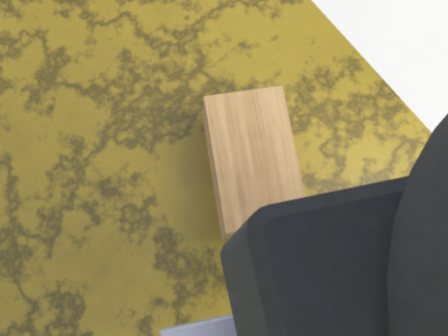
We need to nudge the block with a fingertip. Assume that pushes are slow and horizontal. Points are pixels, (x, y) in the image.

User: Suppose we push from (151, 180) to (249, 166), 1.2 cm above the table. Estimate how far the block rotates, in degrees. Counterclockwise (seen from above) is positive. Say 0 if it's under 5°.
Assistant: 0
